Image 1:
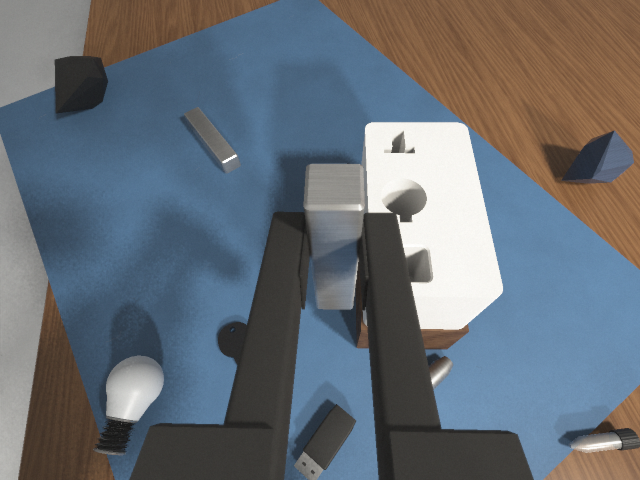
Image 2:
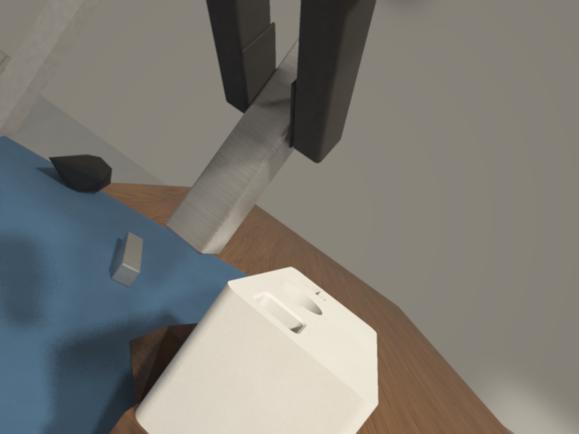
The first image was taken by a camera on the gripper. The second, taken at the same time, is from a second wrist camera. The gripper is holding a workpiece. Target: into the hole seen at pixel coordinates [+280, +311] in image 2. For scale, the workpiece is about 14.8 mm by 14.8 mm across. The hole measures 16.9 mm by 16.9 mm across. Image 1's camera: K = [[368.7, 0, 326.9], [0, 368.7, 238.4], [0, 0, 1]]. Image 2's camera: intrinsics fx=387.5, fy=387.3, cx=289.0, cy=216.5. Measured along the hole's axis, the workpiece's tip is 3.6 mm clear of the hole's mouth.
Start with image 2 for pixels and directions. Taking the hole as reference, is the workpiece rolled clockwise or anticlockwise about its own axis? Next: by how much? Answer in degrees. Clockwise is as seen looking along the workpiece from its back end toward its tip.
0°

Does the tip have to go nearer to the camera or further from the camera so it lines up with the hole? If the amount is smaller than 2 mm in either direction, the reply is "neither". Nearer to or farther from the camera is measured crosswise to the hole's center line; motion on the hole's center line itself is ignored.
further

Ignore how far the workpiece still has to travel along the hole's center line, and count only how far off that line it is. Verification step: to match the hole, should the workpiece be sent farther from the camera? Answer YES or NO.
YES

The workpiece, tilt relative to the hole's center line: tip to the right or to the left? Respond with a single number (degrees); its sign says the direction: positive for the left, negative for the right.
0

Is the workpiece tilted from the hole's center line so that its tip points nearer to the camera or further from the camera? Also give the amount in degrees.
nearer, 2°
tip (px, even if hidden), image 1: (334, 293)
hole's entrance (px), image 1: (410, 263)
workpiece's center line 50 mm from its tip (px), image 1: (334, 227)
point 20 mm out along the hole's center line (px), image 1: (419, 241)
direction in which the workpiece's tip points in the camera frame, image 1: [0.02, 0.51, 0.86]
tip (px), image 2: (191, 241)
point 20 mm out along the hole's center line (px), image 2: (316, 262)
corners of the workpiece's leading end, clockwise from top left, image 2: (165, 227), (185, 231), (215, 254), (198, 254)
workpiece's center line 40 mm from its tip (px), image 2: (268, 135)
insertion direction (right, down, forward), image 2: [-0.58, 0.81, 0.06]
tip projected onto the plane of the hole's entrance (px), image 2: (184, 251)
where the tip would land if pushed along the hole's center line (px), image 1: (334, 295)

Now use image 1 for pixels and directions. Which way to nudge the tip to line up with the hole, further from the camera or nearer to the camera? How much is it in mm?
further, 24 mm

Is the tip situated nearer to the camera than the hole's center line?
yes

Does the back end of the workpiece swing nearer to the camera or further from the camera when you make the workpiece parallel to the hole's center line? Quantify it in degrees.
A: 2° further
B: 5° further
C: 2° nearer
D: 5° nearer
C

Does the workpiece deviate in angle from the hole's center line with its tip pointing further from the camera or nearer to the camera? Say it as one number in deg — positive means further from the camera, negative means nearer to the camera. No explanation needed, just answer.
-2
